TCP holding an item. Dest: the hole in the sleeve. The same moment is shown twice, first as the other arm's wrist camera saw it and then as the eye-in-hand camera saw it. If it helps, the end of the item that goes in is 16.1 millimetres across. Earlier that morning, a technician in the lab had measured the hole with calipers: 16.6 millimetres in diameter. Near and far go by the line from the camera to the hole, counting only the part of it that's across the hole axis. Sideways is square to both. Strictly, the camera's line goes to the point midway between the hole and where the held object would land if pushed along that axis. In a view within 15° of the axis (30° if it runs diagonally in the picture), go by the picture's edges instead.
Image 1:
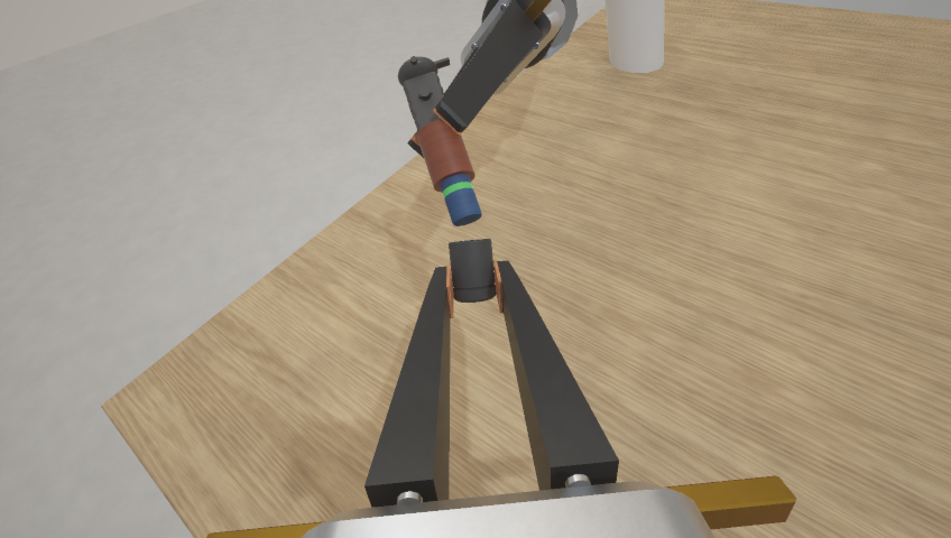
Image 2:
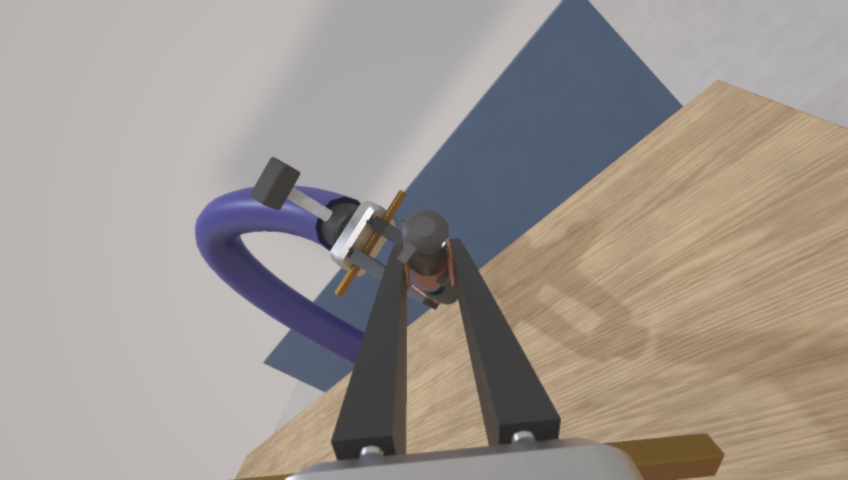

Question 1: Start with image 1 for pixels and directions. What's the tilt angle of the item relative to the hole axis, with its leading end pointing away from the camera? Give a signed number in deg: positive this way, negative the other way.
-15
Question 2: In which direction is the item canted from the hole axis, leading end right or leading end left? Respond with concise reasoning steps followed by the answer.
Leading end at (467, 220)
50 mm back along its center line: (438, 134)
If it were straight, that would be at (458, 120)
The difference has a component of 21.7 px left
At about 1.93 px/mm, that's 21.7 / 1.93 = 11.2 mm
Its rear end leans asin(11.2 / 50) = 13° that way, so its leading end points right
Final answer: right
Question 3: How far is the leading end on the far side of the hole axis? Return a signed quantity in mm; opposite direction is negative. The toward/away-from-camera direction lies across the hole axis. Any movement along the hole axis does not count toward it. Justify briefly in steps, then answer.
Image 1: leading end at (467, 220), hole at (469, 240)
Image 2: leading end at (430, 281), hole at (435, 283)
Let g be the gap along the axis, d the offset away from image 1's camera, and s the offset to the right in image 1
s ≈ 0.0 mm
In image 1 it looks 10.6 mm out along the axis: 1.0 g + 0.03 d = 10.6
In image 2 it looks 4.1 mm out along the axis: 0.4 g - 0.92 d + 0.03 s = 4.1
Solving: g = 10.6 mm, d = 0.2 mm
Final answer: 0.2
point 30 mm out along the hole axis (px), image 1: (464, 181)
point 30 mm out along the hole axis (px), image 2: (419, 274)
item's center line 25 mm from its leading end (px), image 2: (429, 270)
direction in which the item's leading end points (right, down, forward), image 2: [0.04, 0.38, 0.92]
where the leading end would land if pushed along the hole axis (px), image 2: (435, 283)
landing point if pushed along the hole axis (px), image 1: (469, 240)
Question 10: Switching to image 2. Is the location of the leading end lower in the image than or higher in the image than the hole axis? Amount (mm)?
0.0 mm
